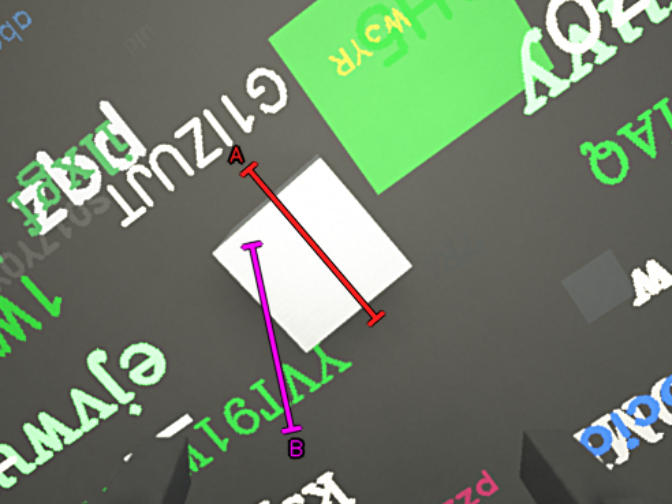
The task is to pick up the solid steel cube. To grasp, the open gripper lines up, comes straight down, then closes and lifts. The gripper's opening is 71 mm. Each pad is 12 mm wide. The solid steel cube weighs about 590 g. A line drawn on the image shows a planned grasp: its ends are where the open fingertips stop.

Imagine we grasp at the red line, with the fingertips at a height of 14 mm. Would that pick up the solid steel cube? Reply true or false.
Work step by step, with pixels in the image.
Open fingertips: [248, 169] and [376, 318]
Way in: clear.
The fingers overlap it by 28 mm from their tips.
Width at the pads: 42 mm
Once gripped, the pads press on it head-on.
Weight: about 590 g
Center of mass: [312, 244], 1 mm horizontally from the middle of where it's gripped
The pads can hold that.
Answer: true
